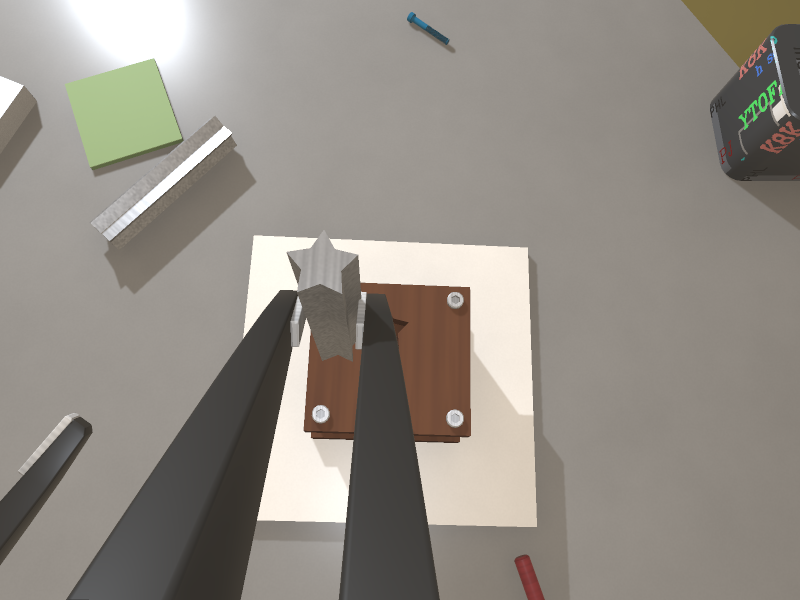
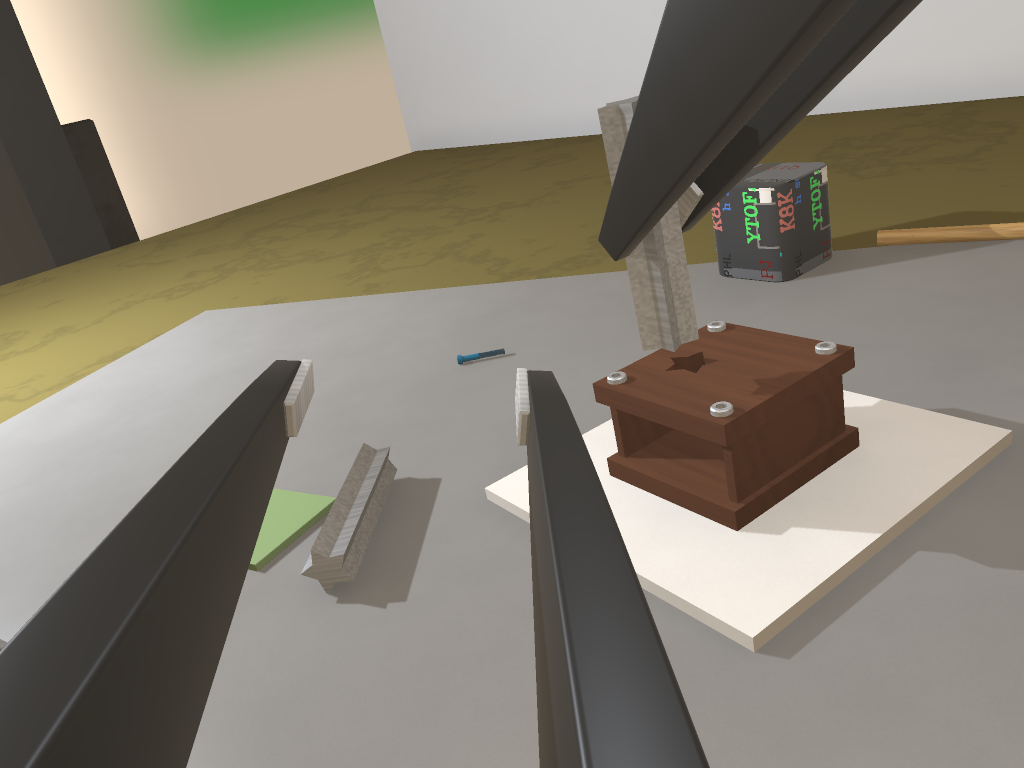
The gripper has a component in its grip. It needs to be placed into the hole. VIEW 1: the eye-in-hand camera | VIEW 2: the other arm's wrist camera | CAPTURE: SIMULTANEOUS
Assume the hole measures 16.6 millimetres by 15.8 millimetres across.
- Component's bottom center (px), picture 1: (338,340)
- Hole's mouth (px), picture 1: (385,328)
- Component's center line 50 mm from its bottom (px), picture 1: (327,289)
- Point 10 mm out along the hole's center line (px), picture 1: (385,321)
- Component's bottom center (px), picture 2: (669,341)
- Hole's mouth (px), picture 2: (690,362)
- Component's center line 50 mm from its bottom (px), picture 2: (638,167)
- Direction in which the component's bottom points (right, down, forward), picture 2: [0.23, 0.90, 0.37]
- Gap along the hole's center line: 0.0143 m
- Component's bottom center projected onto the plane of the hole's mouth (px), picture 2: (676,386)
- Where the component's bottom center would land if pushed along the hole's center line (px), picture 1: (340,350)

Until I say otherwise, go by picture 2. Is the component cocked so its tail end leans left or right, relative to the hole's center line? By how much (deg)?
Left, 1 degree

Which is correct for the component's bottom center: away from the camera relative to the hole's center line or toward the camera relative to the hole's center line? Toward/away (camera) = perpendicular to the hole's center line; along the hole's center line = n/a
Toward

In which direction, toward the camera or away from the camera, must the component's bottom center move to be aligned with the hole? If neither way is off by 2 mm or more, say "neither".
Away
